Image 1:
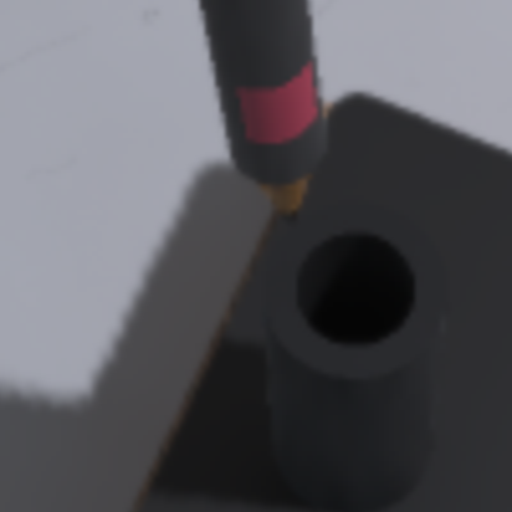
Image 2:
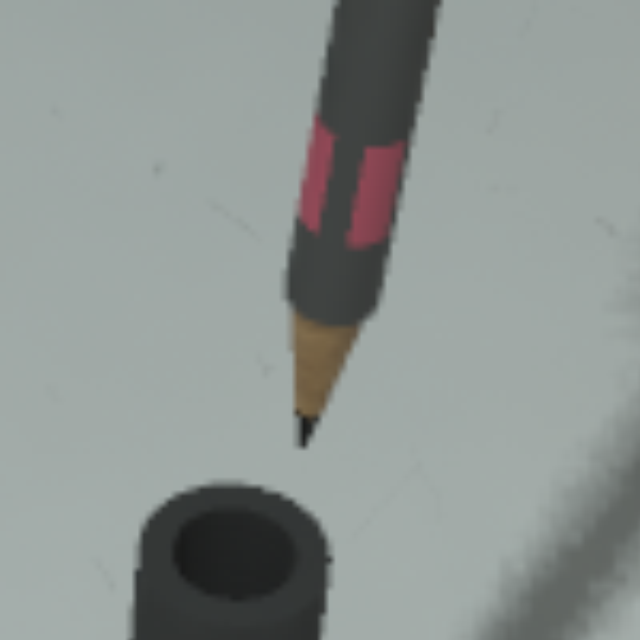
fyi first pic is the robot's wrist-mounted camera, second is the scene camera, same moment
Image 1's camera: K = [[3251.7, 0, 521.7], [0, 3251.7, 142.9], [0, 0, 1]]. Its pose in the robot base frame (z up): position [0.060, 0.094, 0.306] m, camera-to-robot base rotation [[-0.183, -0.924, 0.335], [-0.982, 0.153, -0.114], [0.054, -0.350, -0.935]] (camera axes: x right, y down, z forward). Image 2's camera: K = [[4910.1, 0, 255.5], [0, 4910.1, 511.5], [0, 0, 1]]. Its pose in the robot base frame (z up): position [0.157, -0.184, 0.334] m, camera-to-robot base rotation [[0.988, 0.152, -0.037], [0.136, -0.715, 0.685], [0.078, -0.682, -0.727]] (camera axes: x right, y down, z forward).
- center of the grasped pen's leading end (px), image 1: (289, 218)
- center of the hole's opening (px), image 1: (355, 289)
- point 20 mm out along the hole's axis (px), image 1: (357, 209)
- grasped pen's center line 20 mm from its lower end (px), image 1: (273, 120)
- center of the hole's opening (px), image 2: (234, 553)
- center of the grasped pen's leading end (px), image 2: (302, 444)
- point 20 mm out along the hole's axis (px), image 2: (254, 375)
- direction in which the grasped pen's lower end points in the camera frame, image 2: [-0.13, 0.70, 0.70]
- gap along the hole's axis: 8 mm
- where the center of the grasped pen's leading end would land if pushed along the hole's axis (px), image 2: (293, 518)
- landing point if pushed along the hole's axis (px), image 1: (291, 252)

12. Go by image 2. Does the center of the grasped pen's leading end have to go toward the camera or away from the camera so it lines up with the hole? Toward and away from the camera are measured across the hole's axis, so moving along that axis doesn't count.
toward

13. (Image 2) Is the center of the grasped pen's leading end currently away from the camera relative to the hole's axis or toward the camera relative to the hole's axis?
away

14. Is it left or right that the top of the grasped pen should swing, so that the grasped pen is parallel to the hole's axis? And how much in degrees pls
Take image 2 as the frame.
3 degrees left

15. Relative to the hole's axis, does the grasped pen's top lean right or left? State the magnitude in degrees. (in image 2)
3 degrees right

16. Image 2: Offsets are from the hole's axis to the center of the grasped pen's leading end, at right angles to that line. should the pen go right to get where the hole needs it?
no

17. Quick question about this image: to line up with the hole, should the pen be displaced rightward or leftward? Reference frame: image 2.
It should be displaced leftward.

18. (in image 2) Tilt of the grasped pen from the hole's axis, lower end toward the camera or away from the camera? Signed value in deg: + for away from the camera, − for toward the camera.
-2

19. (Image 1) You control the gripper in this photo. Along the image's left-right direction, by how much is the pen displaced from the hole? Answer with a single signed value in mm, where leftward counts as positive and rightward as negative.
+5 mm
